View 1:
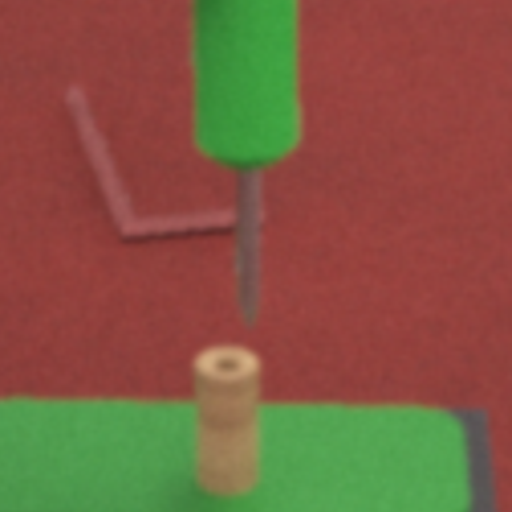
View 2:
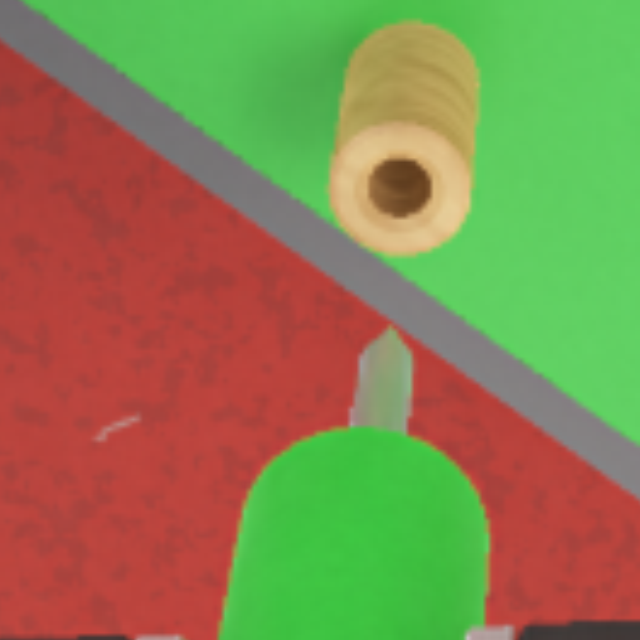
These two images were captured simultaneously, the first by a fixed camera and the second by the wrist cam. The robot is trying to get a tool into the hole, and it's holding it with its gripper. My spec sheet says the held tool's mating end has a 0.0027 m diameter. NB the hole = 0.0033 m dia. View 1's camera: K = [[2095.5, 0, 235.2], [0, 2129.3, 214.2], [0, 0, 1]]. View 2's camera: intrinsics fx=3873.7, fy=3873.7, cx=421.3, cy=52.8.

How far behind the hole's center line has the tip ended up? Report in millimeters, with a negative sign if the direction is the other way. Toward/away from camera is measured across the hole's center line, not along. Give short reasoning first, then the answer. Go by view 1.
View 1: tip at (249, 329), hole at (226, 361)
View 2: tip at (390, 331), hole at (399, 192)
Let g be the gap along the axis, d the offset away from view 1's camera, and s the offset to the right in view 1
s ≈ 2.6 mm
In view 1 it looks 3.5 mm out along the axis: 0.88 g + 0.47 d = 3.5
In view 2 it looks 6.9 mm out along the axis: 0.38 g - 0.82 d + 0.43 s = 6.9
Solving: g = 6.2 mm, d = -4.2 mm
Answer: -4.2
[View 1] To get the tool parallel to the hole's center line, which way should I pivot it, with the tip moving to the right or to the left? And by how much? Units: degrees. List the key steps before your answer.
Tip at (249, 329)
30 mm back along its center line: (245, 73)
If it were straight, that would be at (247, 73)
The difference has a component of 1.8 px to the left
At about 9.46 px/mm, that's 1.8 / 9.46 = 0.2 mm
Its rear end leans asin(0.2 / 30) = 0° that way
Answer: 0 deg
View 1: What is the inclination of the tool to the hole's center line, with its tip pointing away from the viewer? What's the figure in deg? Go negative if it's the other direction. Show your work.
If it were straight, the tool would be seen about 63° from end-on
It's seen about 63° from end-on
Its rear end leans 63 - 63 = 0°
Answer: 0
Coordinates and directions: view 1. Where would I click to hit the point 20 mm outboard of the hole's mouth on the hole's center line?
(224, 199)
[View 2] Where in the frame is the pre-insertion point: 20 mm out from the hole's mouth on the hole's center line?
(379, 358)
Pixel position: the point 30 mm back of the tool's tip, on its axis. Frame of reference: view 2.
(353, 622)
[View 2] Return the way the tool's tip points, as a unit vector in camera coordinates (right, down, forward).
[0.04, -0.34, 0.94]
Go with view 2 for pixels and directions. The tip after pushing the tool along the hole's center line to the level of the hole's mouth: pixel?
(396, 281)
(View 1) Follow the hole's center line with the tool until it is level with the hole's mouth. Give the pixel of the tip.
(249, 378)
